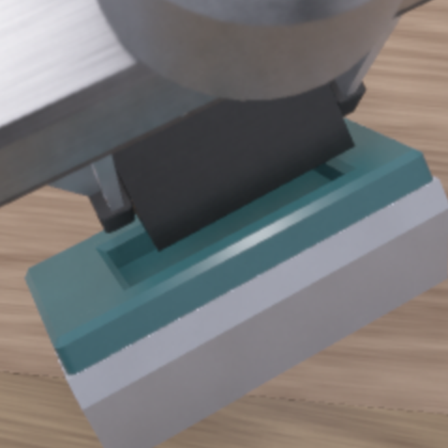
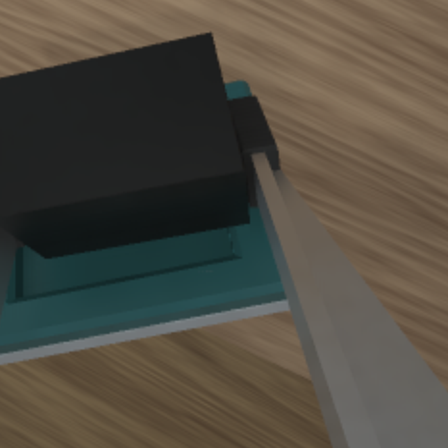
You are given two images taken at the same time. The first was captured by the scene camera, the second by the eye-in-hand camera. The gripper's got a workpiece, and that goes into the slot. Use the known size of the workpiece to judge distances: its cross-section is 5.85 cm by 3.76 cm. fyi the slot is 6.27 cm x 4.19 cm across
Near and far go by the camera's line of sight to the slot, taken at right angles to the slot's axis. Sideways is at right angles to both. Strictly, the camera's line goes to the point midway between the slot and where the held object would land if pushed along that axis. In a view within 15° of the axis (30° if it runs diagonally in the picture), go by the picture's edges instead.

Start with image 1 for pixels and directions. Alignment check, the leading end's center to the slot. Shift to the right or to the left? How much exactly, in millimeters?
8 mm left

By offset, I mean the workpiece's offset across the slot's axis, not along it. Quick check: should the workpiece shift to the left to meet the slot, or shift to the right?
It should shift to the left.

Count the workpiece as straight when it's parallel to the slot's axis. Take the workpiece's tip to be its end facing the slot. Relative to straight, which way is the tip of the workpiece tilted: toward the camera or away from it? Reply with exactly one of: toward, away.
away

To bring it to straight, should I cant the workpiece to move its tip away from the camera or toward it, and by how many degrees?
Tip toward the camera, 7°

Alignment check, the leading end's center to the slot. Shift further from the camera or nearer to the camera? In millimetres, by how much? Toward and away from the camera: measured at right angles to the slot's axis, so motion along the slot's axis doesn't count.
6 mm nearer

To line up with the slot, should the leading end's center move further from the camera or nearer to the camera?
nearer

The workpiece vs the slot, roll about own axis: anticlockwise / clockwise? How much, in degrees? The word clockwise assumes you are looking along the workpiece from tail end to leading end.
2° clockwise

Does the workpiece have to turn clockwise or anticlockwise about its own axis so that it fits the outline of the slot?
anticlockwise
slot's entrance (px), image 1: [221, 209]
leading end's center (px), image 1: [240, 176]
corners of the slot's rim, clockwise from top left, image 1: [102, 245], [300, 144], [347, 170], [129, 285]
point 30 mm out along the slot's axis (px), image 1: [176, 110]
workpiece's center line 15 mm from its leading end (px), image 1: [218, 130]
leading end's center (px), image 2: [137, 178]
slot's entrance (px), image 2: [113, 205]
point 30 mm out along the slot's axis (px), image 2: [89, 155]
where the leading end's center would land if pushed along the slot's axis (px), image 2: [140, 185]
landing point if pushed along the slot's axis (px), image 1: [246, 190]
